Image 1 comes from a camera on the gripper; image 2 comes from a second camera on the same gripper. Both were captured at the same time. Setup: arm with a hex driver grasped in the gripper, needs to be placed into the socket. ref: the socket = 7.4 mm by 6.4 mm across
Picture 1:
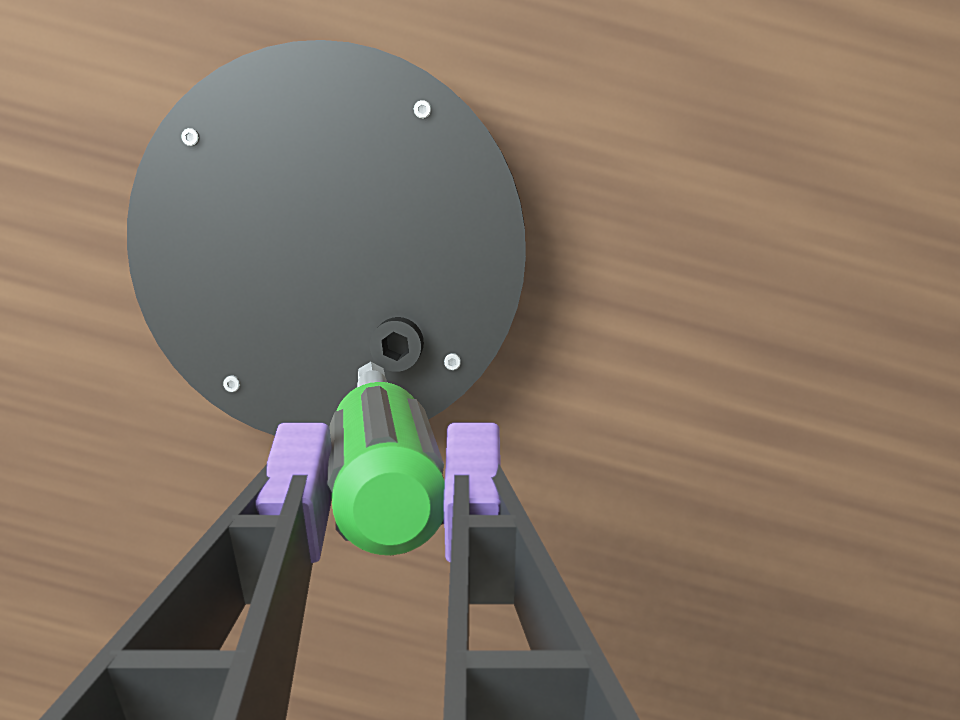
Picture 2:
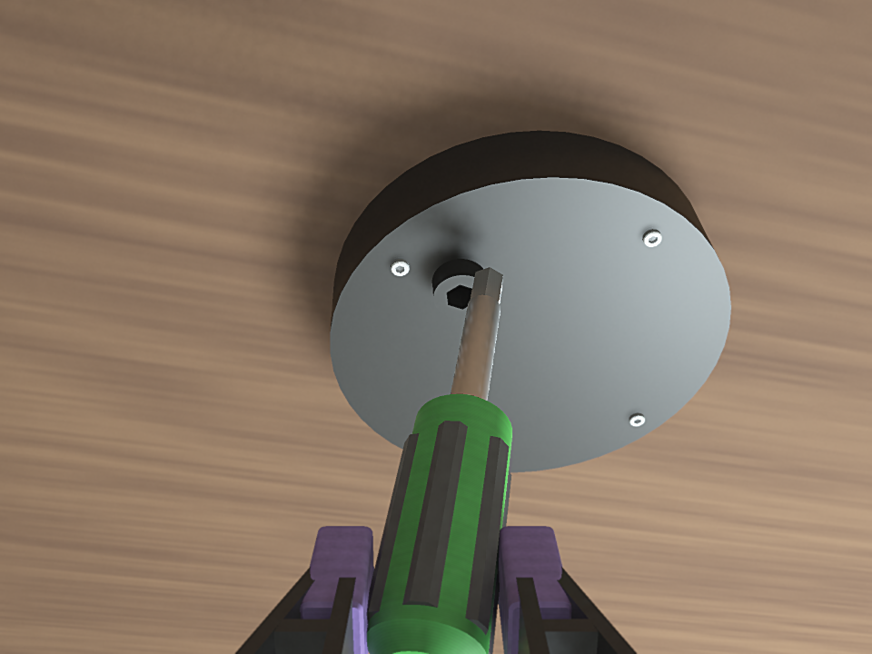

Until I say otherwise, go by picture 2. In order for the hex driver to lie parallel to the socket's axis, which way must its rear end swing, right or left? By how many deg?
right, 11 deg
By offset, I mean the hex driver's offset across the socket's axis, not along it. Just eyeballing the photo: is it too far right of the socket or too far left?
It's too far right.
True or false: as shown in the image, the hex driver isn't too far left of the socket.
True
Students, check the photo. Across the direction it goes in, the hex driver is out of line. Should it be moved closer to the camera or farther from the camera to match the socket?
Farther
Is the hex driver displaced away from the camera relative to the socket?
No
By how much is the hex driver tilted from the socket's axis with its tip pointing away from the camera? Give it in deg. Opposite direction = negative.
2
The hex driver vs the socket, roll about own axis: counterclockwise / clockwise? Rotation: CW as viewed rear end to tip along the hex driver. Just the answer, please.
clockwise
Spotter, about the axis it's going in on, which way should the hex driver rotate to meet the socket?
Counterclockwise
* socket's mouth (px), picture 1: x=395, y=346
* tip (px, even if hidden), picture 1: x=371, y=375
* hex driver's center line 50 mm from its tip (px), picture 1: x=380, y=434
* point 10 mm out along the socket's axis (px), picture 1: x=389, y=354
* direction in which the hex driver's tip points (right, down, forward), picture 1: [-0.15, -0.21, 0.97]
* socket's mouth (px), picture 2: x=461, y=297
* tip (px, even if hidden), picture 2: x=489, y=278
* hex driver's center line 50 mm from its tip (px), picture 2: x=458, y=456
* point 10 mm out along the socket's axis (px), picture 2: x=464, y=327
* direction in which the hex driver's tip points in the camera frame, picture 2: [0.15, -0.65, 0.74]
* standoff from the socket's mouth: 2 mm
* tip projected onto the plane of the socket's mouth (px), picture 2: x=488, y=272
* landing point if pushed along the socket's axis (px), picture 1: x=372, y=373
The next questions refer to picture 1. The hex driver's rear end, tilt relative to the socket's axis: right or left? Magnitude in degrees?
right, 11 deg
